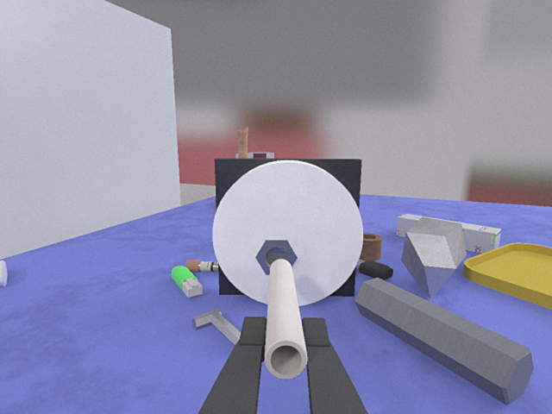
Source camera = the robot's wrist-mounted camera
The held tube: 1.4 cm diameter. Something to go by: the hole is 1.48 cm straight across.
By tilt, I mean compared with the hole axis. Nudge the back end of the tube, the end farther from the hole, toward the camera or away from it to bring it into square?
Away from it

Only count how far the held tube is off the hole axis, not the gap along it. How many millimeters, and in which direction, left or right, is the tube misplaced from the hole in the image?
3.4 mm, right

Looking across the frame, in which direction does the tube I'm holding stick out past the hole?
To the right.

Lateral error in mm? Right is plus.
3.4 mm
